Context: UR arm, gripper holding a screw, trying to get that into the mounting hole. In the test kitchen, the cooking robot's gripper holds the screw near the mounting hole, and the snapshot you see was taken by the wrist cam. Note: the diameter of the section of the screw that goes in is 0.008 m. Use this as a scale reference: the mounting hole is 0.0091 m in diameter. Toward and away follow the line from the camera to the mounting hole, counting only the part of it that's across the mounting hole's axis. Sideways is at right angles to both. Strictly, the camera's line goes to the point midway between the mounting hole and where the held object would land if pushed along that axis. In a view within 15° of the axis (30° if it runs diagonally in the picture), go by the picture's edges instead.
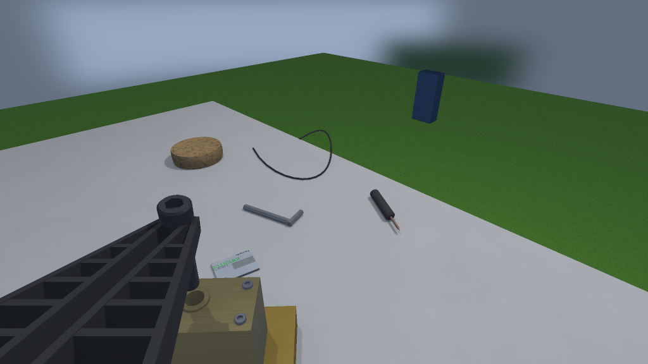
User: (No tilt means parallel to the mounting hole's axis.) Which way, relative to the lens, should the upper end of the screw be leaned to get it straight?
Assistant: Away from the lens
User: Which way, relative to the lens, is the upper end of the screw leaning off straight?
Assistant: Toward the lens
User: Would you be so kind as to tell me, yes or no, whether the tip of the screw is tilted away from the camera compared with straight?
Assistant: Yes
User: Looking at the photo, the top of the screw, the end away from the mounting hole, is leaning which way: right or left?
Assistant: right
